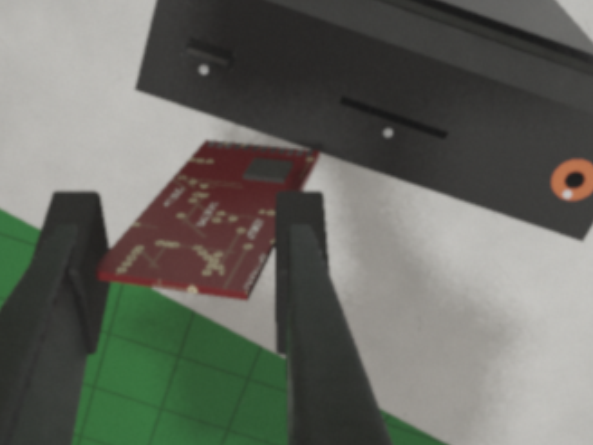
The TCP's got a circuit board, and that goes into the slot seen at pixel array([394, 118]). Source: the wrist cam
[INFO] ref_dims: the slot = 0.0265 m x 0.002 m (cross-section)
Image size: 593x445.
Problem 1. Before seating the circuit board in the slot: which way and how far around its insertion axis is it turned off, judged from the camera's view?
counterclockwise 17°
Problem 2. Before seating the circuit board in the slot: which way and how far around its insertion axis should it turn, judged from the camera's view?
clockwise 17°
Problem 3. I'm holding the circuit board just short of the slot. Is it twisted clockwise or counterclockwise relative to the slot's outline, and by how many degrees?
Counterclockwise, 17 degrees.
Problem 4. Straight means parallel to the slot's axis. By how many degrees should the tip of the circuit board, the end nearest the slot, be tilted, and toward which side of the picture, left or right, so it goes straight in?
8° to the left
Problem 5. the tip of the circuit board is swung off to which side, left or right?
right
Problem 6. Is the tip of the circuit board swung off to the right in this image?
Yes.
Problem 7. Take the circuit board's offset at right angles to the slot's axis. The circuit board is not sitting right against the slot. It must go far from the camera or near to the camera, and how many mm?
Near to the camera, by 4 mm.
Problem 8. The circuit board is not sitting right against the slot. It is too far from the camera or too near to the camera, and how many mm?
Too far from the camera, by 4 mm.
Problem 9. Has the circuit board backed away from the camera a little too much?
Yes
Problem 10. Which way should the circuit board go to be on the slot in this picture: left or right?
right
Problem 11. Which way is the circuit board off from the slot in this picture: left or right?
left
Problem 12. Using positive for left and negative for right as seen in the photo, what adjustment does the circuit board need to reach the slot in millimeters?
-29 mm
